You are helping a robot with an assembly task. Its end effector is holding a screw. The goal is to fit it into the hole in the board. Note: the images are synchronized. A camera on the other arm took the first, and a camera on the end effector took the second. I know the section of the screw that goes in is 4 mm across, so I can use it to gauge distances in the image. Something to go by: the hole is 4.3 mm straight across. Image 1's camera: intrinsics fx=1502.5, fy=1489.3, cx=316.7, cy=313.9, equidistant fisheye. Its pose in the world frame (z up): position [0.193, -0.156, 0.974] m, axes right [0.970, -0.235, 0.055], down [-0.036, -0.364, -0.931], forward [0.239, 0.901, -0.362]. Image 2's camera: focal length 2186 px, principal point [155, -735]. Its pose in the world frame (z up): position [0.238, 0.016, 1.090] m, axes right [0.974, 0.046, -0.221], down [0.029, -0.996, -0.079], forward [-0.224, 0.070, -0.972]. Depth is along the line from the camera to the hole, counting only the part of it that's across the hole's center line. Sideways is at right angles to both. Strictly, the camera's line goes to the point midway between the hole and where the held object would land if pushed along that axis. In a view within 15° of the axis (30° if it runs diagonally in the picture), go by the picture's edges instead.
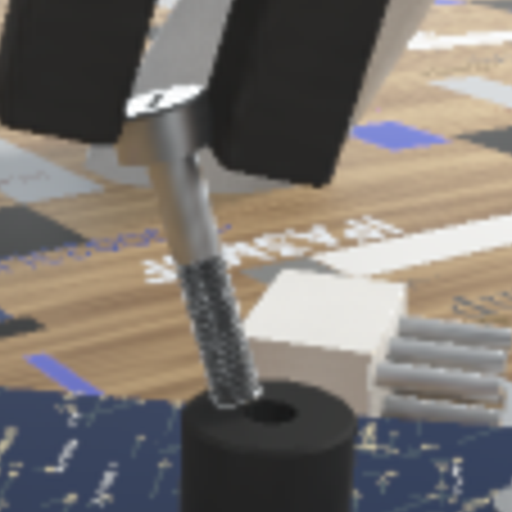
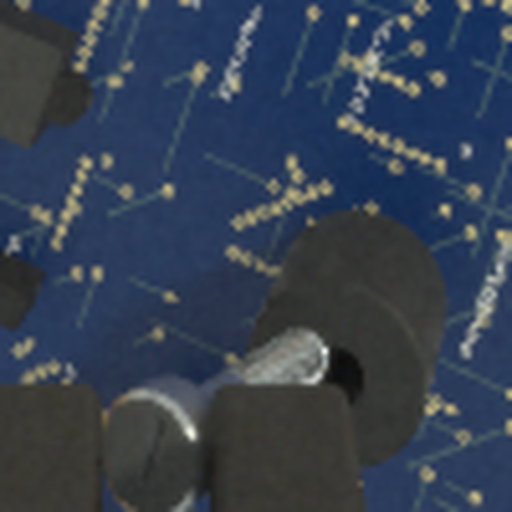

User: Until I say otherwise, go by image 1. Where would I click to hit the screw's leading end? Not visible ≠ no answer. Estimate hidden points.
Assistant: [237, 397]

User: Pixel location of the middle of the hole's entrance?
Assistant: [269, 412]

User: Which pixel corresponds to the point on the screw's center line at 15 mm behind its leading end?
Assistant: [187, 218]

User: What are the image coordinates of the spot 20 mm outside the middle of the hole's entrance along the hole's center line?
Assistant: [281, 162]

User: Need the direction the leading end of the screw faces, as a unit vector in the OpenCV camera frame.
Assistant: [0.23, 0.91, 0.34]

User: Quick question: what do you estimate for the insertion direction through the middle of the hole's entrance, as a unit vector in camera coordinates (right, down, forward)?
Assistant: [-0.05, 0.93, 0.36]

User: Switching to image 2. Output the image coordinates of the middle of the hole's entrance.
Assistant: [335, 376]

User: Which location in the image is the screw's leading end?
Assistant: [303, 356]

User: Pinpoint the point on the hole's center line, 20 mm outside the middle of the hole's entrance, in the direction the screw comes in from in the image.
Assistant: [291, 506]

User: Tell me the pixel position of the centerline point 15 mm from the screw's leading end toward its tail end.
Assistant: [211, 414]

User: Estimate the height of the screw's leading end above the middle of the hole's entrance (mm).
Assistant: 1

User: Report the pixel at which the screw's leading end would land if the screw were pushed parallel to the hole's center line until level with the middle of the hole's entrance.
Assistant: [305, 352]

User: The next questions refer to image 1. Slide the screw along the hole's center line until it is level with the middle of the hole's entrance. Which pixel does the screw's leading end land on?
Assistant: [237, 405]

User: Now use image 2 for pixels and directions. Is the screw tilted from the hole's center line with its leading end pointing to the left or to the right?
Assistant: right

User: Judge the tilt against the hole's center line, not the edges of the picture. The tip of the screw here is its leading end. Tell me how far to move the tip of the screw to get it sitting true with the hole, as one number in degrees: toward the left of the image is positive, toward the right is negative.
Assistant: 16°

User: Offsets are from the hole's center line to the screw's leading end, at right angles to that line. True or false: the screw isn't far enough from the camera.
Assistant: True

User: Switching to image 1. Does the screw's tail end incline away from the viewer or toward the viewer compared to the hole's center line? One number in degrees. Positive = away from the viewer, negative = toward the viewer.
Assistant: 1

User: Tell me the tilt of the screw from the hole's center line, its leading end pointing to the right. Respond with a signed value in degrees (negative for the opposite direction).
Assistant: 16
